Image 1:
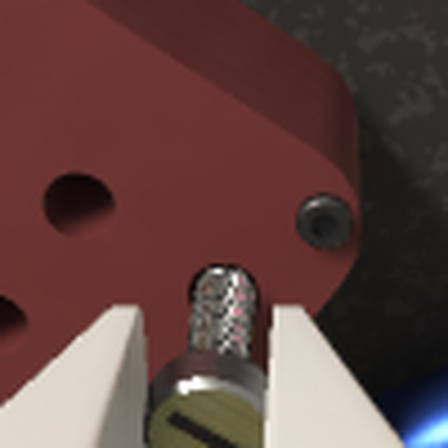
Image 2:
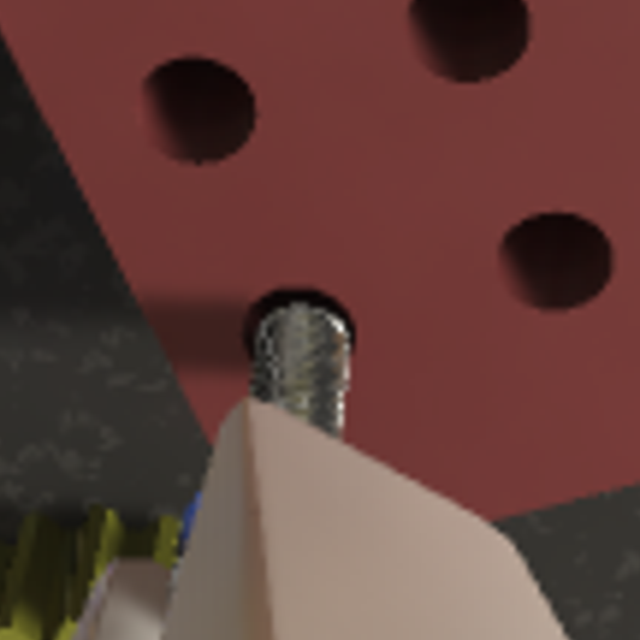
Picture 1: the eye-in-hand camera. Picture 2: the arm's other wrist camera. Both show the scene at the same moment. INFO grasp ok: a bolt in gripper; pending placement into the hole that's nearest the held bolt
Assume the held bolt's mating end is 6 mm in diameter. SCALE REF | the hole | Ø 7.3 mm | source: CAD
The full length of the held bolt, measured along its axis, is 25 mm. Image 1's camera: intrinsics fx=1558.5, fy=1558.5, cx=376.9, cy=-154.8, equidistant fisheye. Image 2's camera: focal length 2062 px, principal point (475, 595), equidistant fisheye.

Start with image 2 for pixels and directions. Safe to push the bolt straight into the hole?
Yes. It's lined up and straight, so push it straight in.
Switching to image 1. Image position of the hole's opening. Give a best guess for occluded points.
(224, 295)
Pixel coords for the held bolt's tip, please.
(225, 291)
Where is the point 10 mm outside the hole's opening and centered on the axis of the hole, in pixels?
(218, 347)
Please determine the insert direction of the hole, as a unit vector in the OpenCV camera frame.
[-0.03, -0.23, 0.97]
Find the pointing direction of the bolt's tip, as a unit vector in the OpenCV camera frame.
[-0.03, -0.23, 0.97]
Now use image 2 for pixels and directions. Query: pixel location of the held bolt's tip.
(303, 341)
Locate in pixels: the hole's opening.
(298, 334)
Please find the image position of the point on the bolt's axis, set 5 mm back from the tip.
(297, 387)
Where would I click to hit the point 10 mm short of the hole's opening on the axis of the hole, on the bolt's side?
(287, 429)
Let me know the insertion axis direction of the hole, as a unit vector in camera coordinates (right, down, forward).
[0.00, -0.66, 0.75]
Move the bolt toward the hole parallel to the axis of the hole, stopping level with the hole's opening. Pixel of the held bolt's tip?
(303, 340)
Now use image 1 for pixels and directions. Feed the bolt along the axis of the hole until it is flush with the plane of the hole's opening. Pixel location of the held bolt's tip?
(226, 291)
